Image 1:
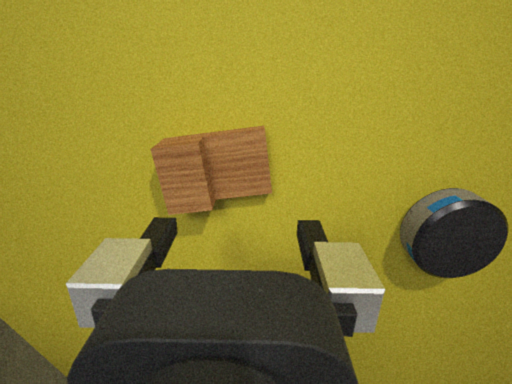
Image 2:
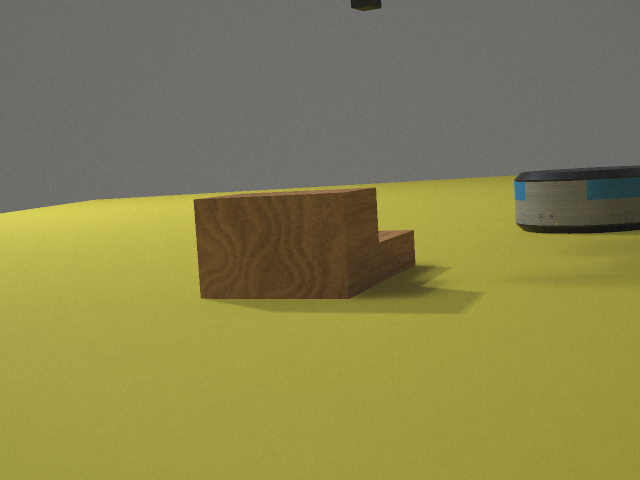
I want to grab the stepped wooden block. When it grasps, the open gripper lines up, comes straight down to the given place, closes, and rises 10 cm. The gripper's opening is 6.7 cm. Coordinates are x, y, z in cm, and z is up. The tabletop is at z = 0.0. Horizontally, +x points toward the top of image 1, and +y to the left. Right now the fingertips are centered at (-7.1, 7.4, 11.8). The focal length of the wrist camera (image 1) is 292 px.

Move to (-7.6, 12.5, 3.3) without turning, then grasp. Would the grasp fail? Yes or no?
No

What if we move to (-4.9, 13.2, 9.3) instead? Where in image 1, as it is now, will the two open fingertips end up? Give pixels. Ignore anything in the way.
(89, 172) and (199, 174)

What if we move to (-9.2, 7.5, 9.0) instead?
(189, 230) and (288, 232)

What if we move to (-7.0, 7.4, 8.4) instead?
(190, 197) and (290, 199)

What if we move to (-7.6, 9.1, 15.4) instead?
(121, 274) and (269, 277)

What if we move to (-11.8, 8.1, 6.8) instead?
(191, 244) and (276, 245)

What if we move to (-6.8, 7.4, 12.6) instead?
(173, 227) and (298, 229)

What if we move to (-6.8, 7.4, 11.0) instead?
(180, 212) and (295, 214)

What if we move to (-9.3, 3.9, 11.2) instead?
(241, 251) and (351, 253)
